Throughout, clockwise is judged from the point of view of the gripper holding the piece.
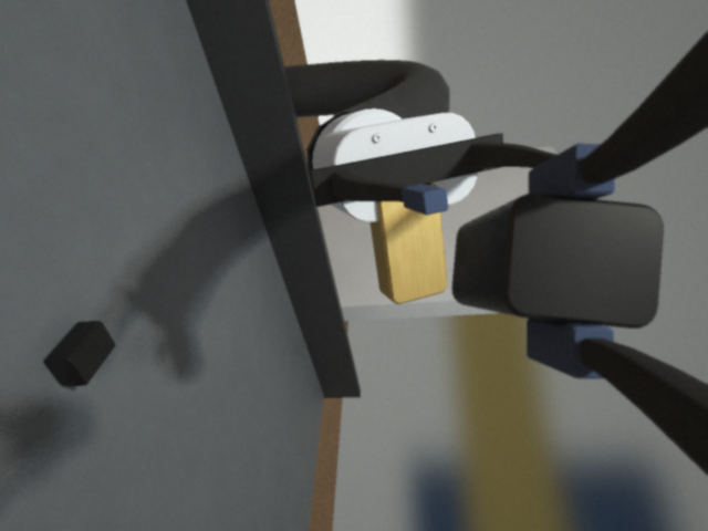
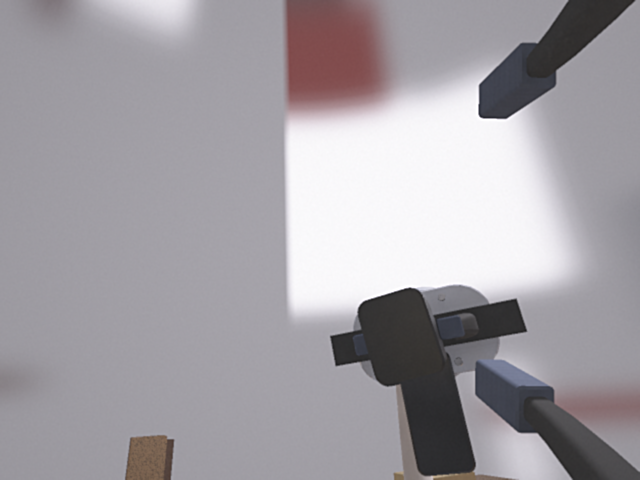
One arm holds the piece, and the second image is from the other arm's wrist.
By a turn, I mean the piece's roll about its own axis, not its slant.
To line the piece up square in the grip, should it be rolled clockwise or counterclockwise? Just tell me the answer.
Counterclockwise
